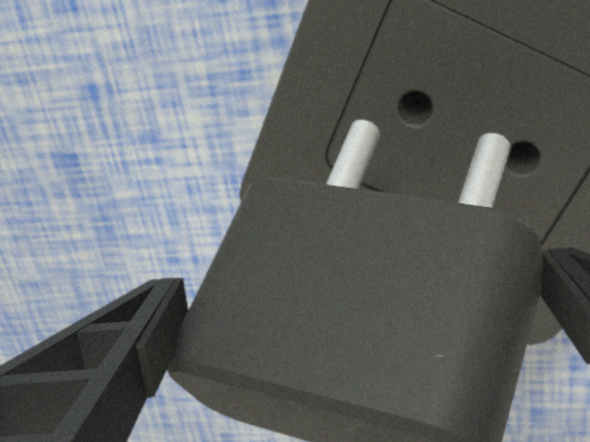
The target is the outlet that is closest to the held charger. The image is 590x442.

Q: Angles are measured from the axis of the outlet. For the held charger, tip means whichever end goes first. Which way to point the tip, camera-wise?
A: Away from the camera.
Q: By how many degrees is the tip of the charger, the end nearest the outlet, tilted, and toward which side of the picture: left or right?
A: 8° to the right
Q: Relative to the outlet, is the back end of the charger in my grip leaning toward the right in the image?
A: No
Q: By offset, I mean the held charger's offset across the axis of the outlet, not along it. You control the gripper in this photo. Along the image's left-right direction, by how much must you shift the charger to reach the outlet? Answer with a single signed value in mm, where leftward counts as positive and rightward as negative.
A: -5.9 mm
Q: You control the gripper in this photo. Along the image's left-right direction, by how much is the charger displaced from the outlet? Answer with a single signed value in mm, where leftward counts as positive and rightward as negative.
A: +5.9 mm
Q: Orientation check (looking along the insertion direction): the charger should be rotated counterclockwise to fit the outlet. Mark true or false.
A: False
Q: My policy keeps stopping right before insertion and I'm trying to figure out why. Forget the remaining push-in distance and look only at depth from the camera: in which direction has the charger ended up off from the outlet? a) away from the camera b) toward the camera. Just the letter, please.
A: b
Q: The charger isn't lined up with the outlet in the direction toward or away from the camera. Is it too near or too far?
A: Too near
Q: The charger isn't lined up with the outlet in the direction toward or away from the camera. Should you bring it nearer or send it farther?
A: Farther
